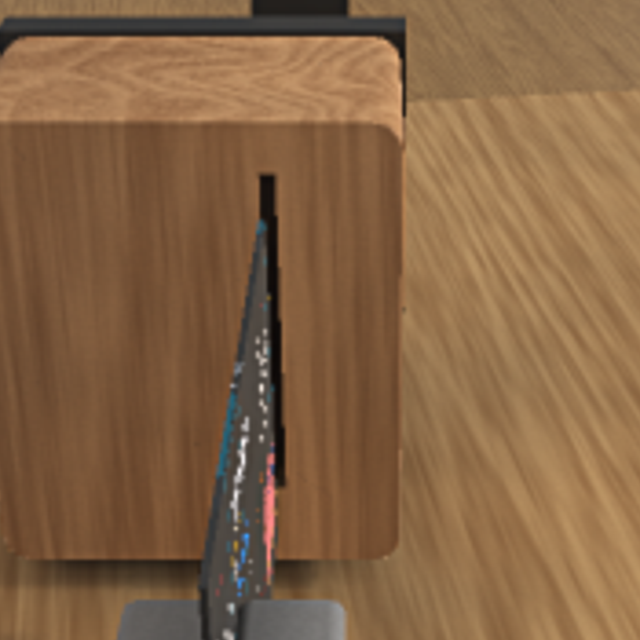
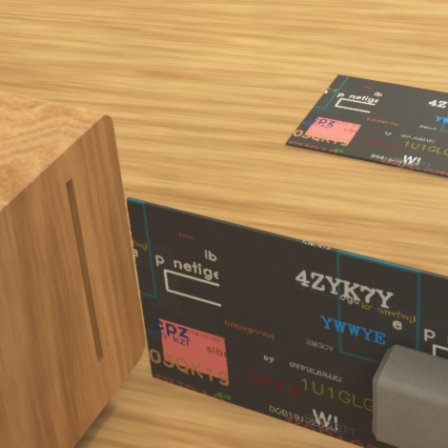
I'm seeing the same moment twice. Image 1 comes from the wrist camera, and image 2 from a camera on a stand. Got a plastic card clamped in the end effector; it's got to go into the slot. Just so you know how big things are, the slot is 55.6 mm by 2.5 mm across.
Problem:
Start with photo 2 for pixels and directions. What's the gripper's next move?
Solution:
It's lined up and straight, so guide it straight in.
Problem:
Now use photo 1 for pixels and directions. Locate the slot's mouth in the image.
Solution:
(273, 340)
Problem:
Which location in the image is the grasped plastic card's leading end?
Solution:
(268, 388)
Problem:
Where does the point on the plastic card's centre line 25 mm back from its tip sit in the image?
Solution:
(257, 478)
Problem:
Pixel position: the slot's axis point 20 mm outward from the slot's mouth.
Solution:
(265, 403)
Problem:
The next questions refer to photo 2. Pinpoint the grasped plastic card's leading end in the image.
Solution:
(140, 291)
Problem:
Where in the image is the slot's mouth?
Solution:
(85, 275)
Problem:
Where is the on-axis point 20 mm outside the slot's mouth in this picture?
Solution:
(157, 296)
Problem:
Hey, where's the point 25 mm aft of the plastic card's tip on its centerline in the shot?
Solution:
(235, 319)
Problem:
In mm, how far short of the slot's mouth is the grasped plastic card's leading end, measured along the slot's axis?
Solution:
15.2 mm
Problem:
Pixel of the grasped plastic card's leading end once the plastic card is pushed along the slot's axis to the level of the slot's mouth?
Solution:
(86, 275)
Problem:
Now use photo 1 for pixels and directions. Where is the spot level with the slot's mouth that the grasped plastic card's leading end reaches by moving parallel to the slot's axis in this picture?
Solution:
(274, 341)
